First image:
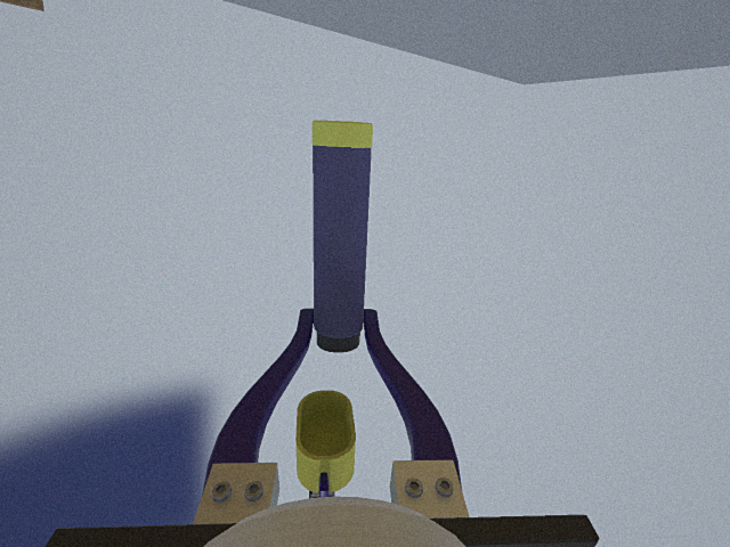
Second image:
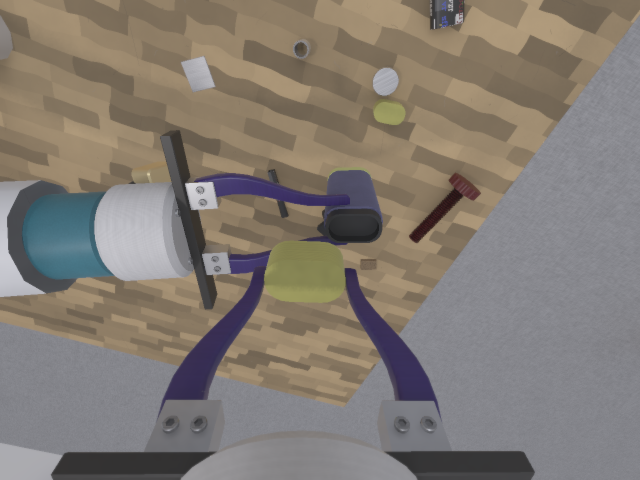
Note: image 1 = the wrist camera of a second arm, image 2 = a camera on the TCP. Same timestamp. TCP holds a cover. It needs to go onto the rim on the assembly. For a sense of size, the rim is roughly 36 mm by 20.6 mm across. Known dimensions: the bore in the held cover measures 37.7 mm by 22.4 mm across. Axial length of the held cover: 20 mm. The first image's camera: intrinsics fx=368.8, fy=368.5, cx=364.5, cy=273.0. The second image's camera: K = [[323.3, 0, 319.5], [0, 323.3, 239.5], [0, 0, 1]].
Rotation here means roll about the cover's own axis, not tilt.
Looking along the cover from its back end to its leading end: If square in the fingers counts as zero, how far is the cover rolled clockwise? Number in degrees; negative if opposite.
0
